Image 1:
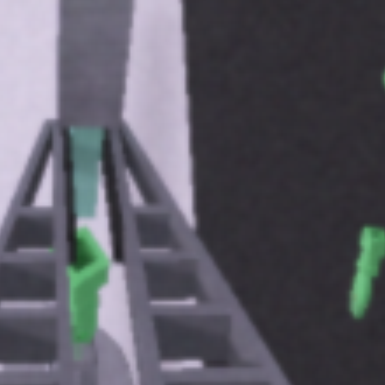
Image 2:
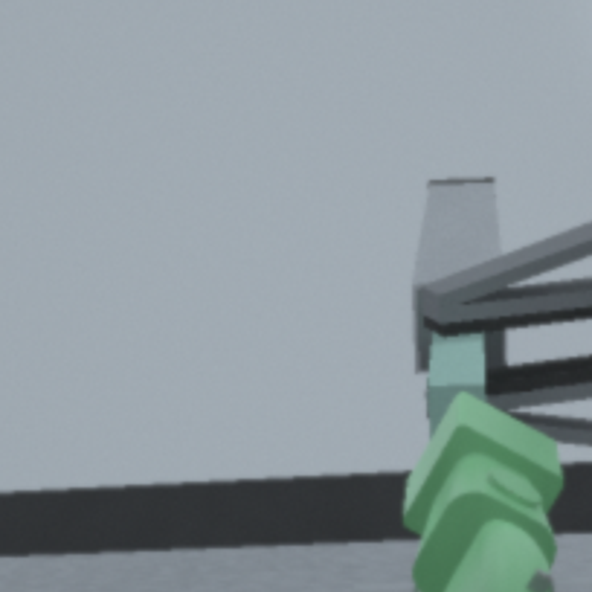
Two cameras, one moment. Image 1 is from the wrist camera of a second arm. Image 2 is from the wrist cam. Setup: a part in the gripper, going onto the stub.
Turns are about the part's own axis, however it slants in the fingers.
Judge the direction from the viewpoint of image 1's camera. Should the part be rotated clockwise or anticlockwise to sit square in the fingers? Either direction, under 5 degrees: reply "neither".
Clockwise
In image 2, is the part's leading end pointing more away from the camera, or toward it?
Away
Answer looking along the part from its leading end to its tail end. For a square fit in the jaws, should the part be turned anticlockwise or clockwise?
Clockwise
